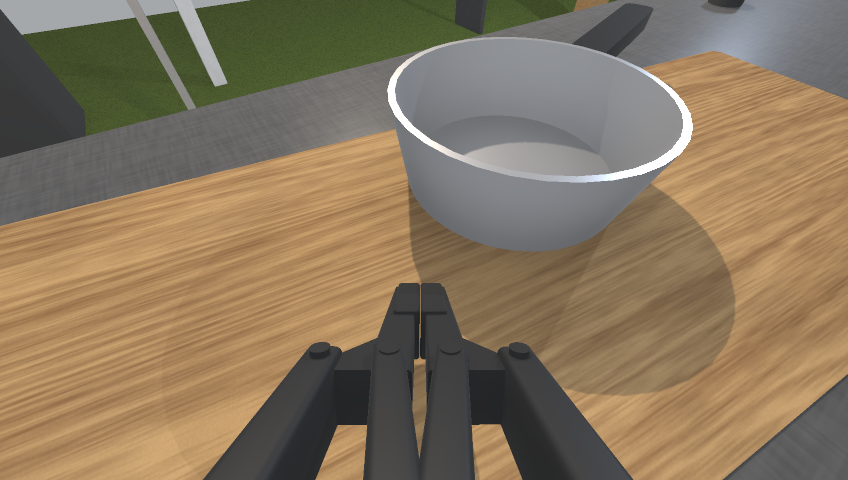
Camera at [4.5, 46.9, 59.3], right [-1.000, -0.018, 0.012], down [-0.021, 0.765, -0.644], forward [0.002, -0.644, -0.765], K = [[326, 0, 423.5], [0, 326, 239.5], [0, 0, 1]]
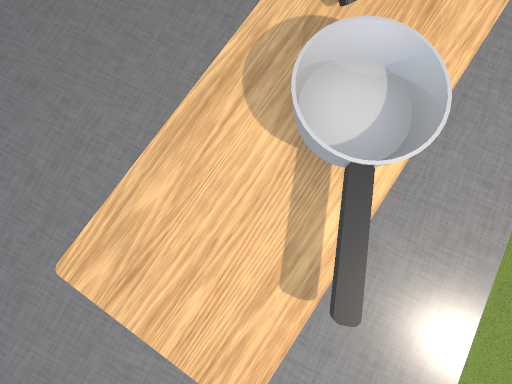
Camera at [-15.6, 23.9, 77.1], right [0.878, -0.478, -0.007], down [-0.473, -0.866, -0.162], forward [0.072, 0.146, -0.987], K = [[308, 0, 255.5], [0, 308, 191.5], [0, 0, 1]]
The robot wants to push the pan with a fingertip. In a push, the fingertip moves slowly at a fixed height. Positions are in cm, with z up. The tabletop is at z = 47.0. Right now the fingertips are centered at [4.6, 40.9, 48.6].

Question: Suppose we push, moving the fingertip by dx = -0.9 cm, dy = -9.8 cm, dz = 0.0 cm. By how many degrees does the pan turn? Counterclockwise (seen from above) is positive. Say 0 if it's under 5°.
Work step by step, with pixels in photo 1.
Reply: The push goes from [420, 303] to [441, 148].
In photo 1, it goes mostly up.
The center of mass is at [524, 137].
The push's line passes left of the center of mass.
Pushing up, left of the center of mass, turns it clockwise.
Answer: -24

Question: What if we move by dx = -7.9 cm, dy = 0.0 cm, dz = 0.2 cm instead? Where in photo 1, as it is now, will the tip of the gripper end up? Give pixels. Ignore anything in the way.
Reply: [637, 306]

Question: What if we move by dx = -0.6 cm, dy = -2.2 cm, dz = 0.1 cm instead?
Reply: [435, 253]

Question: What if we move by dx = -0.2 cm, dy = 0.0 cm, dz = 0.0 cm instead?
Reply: [425, 303]

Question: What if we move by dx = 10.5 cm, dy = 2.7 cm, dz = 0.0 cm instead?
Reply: [83, 371]
